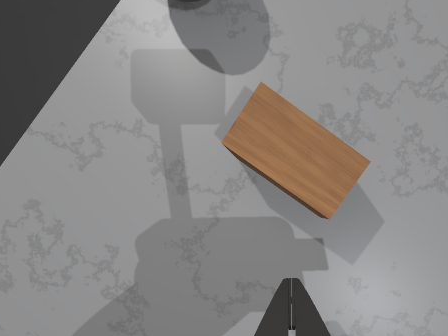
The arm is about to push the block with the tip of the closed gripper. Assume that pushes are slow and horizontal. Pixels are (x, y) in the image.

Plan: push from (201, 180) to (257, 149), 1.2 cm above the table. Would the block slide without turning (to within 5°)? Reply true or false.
false
